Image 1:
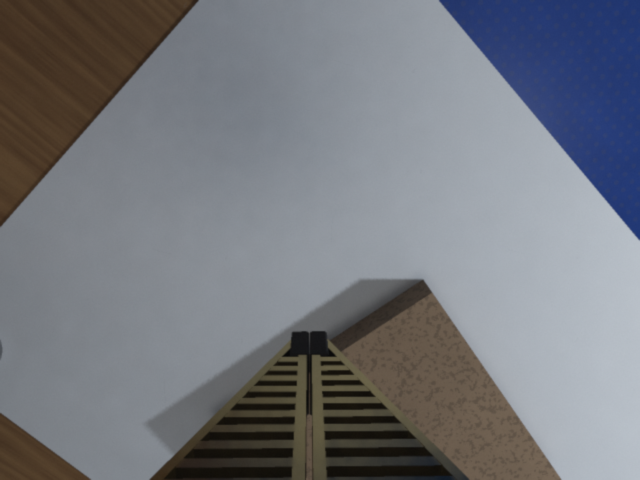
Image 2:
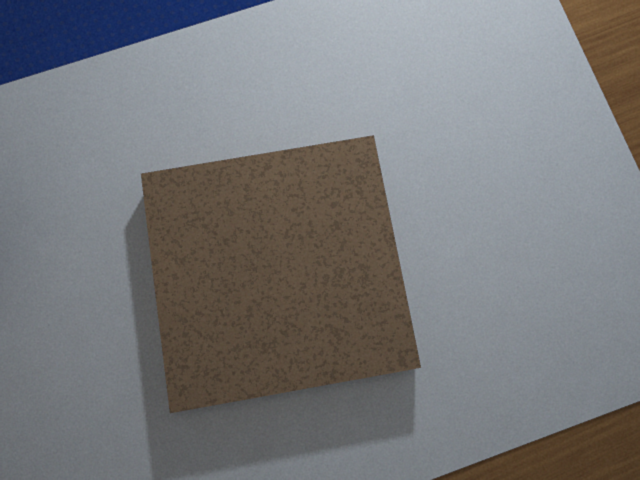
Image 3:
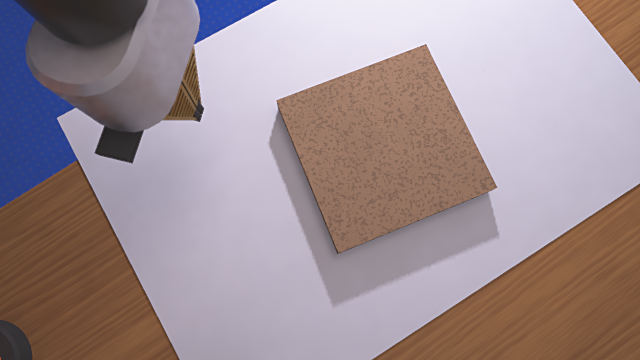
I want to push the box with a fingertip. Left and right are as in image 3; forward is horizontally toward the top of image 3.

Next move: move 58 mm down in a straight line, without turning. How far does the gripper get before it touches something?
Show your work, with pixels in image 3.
Path of the gripper's tip: [189, 112] to [208, 135]
Height above the table: 170 mm to 112 mm
Nothing is in the way.
Answer: All the way
